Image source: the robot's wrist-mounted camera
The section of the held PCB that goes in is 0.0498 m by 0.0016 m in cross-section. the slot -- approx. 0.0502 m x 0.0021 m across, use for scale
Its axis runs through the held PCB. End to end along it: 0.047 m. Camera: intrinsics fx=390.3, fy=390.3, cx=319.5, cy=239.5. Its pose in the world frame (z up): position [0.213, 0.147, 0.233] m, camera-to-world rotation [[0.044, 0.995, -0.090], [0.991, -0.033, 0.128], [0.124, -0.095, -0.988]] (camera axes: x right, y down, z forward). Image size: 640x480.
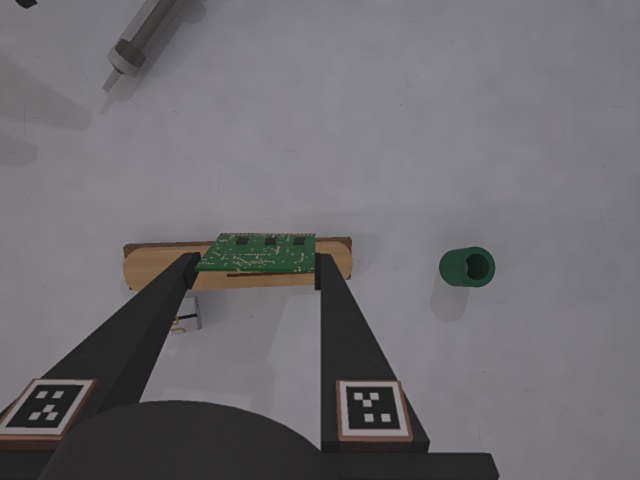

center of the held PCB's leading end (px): [268, 234]
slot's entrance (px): [272, 273]
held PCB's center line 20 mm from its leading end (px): [263, 247]
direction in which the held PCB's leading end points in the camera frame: [0.00, -0.32, 0.95]
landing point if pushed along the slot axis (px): [268, 230]
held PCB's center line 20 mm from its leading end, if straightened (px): [268, 246]
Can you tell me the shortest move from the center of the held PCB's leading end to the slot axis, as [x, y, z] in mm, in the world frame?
[23.2, 1.3, -9.6]
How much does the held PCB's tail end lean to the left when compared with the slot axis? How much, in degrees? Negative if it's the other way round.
7
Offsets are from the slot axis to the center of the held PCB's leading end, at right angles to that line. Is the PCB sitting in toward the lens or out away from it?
in
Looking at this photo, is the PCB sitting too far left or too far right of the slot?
It's sitting too far left.
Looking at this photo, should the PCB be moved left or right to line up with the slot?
It should be moved right.
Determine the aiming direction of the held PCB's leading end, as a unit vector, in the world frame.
[-0.41, 0.13, -0.90]
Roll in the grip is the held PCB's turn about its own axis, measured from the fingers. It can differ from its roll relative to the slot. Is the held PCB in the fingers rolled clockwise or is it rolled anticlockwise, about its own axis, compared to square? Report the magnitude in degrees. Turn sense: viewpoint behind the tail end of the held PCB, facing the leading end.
0°
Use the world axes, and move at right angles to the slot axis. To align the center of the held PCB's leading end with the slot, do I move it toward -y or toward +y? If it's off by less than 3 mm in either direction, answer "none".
none
